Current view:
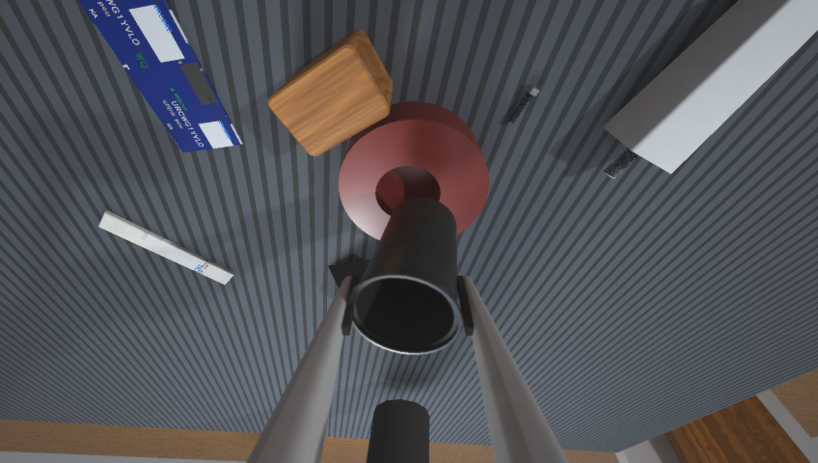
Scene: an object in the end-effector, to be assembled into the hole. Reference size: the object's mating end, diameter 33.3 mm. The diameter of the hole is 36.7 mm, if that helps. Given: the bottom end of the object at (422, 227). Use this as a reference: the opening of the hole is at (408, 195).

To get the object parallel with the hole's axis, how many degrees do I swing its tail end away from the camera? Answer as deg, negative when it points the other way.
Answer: 8
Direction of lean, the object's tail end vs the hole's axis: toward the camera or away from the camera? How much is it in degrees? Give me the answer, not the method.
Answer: Toward, 8°
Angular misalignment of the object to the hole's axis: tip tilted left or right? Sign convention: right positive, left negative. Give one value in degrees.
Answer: 9
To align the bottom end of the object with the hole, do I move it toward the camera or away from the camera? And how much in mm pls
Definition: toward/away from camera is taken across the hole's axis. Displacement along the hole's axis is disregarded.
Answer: Toward, 1 mm
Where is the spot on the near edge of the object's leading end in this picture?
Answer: (423, 197)
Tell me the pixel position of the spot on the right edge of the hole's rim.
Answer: (440, 194)
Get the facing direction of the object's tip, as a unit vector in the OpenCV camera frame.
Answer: [0.15, -0.55, 0.82]
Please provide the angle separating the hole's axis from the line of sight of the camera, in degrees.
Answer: 34°
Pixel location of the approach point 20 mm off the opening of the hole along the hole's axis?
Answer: (408, 217)
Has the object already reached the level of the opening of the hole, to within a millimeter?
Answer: No
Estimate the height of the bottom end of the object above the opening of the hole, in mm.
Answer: 28 mm
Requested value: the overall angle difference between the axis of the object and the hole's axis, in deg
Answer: 12°
